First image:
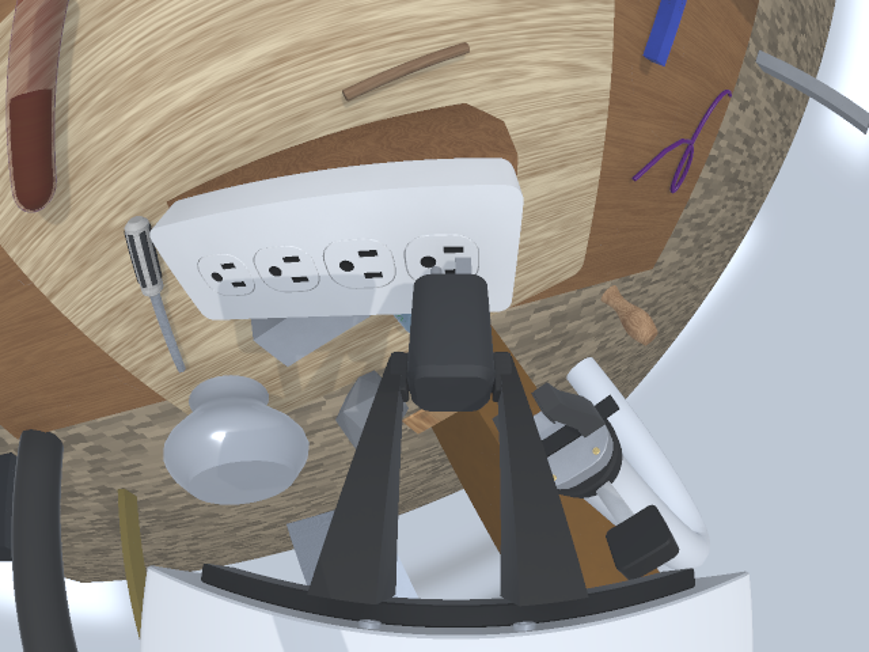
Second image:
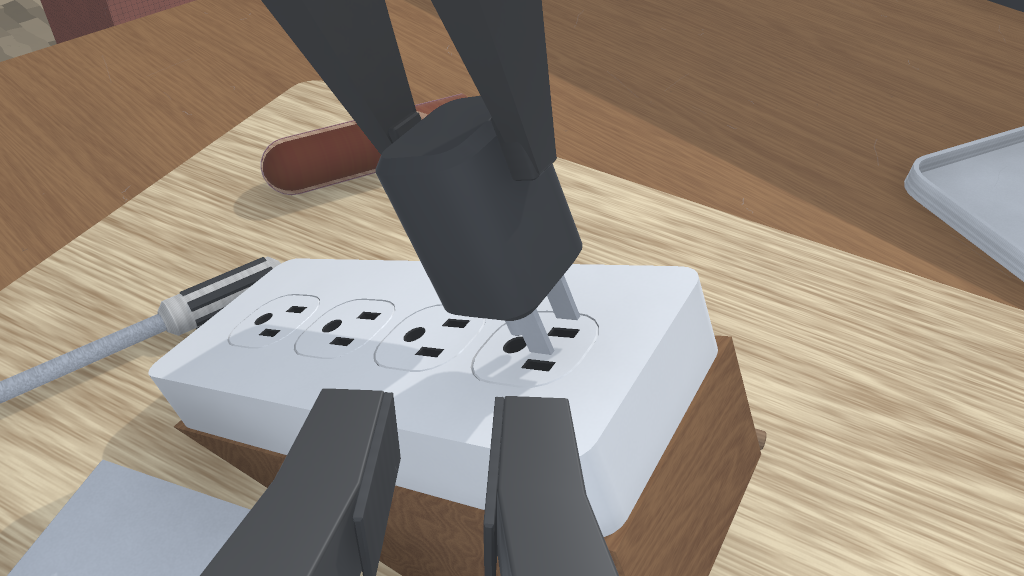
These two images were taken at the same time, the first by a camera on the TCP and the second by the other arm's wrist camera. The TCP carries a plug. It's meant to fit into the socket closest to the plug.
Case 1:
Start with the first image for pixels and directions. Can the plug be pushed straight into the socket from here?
No. Swing the plug's rear end 2 deg towards the camera, pivoting on its tip. Move the plug 3.5 mm left. Then guide it straight in.
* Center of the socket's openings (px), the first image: (442, 261)
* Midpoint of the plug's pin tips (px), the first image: (450, 269)
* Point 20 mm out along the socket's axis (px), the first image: (441, 295)
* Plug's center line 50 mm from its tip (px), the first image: (450, 377)
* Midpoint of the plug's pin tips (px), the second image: (538, 333)
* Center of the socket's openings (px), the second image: (534, 346)
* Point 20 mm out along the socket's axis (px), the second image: (507, 281)
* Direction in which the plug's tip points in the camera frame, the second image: [0.35, 0.79, 0.49]
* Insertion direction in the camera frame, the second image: [0.34, 0.82, 0.47]
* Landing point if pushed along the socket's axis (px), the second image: (545, 348)
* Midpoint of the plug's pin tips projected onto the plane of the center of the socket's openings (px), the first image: (450, 261)
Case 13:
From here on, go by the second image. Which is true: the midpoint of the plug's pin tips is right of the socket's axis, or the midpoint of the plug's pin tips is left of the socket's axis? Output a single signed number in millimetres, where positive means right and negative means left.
2.3
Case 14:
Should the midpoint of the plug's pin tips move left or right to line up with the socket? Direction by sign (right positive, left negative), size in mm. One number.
-2.3
